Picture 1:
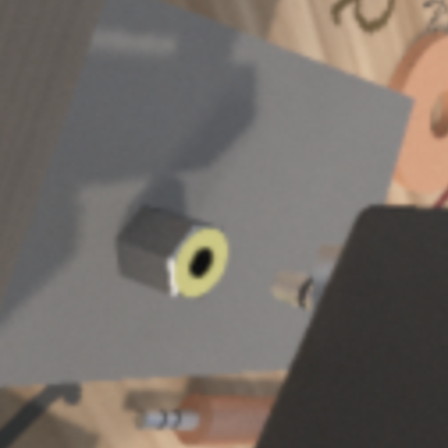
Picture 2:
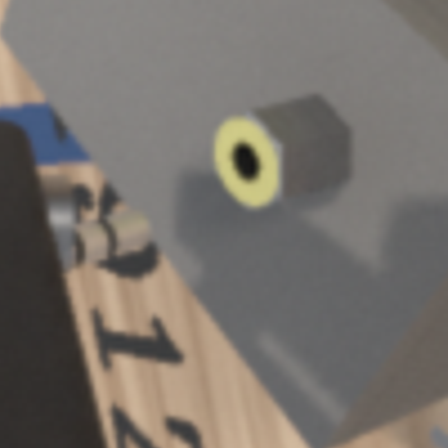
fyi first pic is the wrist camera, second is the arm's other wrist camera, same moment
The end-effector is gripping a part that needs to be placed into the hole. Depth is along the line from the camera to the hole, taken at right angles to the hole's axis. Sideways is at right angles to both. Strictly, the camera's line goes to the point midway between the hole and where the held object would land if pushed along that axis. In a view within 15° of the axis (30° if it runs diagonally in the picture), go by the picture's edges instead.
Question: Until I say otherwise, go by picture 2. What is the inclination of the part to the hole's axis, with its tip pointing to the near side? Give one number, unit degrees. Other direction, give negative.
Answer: 0
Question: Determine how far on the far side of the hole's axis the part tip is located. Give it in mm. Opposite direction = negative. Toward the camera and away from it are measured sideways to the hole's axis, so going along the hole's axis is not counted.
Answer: 0
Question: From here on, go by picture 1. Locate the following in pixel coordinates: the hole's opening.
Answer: (201, 262)
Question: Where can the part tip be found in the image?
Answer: (280, 282)
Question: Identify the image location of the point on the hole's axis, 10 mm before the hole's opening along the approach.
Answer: (262, 285)
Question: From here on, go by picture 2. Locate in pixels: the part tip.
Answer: (141, 226)
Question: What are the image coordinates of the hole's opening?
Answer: (246, 161)
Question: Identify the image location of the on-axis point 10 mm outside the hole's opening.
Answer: (166, 183)
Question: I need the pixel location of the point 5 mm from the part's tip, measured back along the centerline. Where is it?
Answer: (97, 239)
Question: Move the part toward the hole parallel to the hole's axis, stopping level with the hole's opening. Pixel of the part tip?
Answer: (257, 191)
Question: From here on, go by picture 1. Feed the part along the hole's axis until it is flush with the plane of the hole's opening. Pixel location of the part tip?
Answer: (189, 249)
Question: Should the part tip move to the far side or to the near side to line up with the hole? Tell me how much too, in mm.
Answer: Far side, 3 mm
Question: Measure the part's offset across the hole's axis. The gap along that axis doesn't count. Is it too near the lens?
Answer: Yes
